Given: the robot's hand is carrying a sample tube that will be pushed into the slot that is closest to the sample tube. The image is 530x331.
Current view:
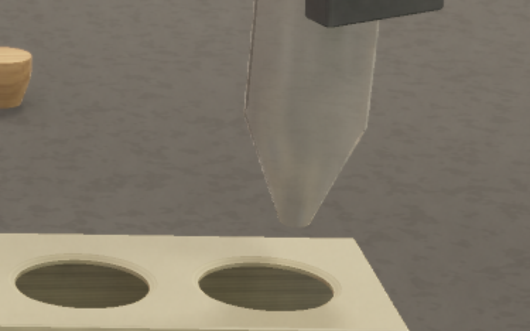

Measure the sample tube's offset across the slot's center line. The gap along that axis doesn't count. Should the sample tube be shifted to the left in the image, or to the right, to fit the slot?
It should be shifted to the left.

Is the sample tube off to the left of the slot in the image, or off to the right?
It's off to the right.

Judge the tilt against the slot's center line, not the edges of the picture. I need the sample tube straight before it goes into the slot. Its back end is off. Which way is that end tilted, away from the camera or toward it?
Toward the camera.

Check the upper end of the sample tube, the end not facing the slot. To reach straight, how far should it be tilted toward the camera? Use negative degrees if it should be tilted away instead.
-2°

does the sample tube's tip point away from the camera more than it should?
yes

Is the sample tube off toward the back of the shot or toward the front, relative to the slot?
Toward the back
